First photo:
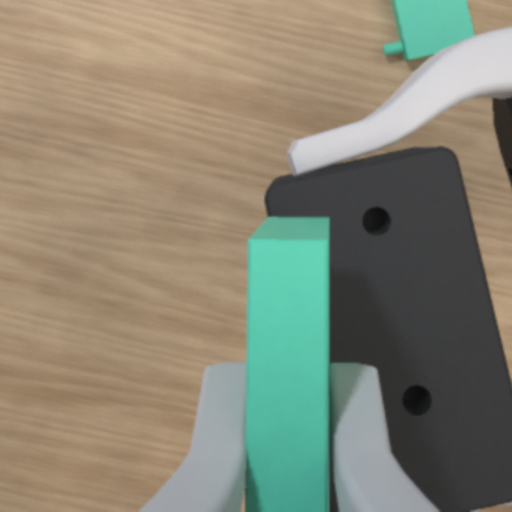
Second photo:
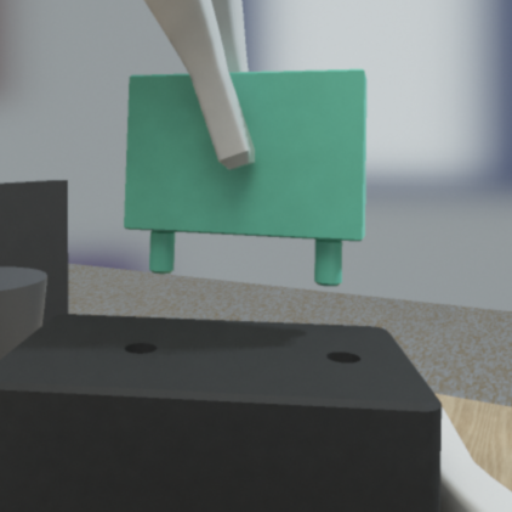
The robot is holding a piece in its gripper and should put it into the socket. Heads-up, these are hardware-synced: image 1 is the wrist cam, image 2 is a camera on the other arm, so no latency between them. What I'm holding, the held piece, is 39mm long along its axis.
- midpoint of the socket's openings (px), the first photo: (396, 309)
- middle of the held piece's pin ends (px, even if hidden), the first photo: (300, 345)
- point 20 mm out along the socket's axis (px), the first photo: (413, 335)
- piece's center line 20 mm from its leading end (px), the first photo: (294, 381)
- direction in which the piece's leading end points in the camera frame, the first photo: [0.06, 0.10, 0.99]
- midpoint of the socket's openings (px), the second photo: (240, 352)
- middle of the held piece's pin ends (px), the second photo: (241, 278)
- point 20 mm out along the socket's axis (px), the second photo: (243, 230)
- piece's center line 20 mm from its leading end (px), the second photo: (243, 174)
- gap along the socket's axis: 8.3 mm
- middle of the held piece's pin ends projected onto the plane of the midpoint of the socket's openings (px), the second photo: (240, 321)
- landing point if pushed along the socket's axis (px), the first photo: (299, 334)
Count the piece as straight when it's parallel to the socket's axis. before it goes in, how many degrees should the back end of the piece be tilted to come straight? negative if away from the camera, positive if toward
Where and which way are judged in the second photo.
+3°
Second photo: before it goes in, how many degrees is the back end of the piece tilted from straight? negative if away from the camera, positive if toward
-3°
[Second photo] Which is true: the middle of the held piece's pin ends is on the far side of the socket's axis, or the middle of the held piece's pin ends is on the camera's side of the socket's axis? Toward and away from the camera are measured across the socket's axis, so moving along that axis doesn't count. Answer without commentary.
far side
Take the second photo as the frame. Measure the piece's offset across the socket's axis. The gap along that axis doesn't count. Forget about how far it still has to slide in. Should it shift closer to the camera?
Yes
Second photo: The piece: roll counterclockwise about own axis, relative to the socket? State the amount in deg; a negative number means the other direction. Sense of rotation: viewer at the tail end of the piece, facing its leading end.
-13
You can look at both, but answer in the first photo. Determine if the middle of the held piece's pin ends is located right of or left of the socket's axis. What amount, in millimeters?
17.9 mm left
